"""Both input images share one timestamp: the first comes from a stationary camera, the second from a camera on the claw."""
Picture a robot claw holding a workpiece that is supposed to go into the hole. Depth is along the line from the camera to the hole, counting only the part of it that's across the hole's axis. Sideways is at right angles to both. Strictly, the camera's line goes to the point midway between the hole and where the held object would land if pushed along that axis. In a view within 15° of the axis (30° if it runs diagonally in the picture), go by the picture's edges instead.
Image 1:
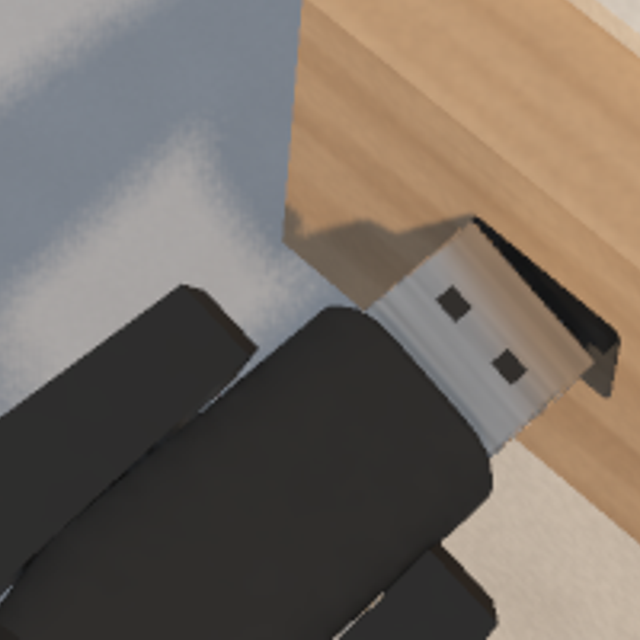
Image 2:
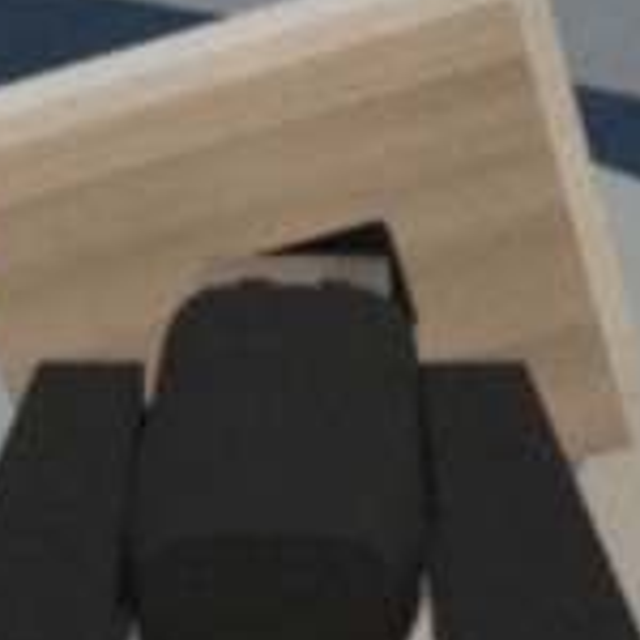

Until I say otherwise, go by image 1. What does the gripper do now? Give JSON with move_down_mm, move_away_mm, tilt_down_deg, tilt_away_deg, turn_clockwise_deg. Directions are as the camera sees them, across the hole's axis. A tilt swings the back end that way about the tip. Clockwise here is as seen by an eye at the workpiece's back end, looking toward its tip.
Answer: {"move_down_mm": 1.0, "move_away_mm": -0.1, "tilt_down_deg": 1, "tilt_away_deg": 2, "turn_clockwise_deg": -17}
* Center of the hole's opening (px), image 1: [541, 307]
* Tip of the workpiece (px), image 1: [516, 309]
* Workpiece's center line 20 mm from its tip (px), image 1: [282, 512]
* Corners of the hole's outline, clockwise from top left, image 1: [472, 212], [622, 334], [609, 403], [463, 281]
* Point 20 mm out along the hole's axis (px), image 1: [310, 520]
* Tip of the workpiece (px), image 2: [296, 307]
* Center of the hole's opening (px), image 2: [312, 298]
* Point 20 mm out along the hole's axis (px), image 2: [310, 449]
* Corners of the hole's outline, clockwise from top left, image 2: [201, 269], [386, 216], [421, 328], [240, 377]
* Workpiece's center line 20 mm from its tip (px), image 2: [284, 448]
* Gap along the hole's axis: 1.2 mm
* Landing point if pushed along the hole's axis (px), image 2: [296, 299]
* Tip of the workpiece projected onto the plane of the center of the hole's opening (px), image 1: [529, 296]
